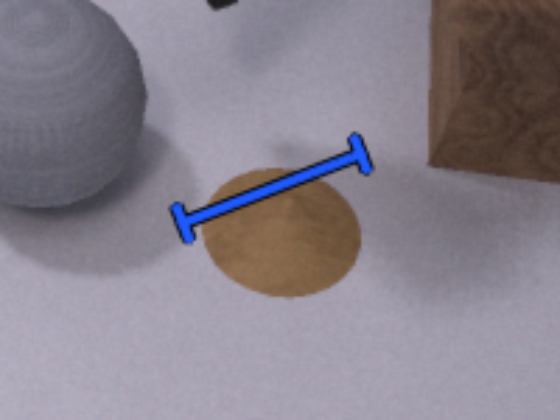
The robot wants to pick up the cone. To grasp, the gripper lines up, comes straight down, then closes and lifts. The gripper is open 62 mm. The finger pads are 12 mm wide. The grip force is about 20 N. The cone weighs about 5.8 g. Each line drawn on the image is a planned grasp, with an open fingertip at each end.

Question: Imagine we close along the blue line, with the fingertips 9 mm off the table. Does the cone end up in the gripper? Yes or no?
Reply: No
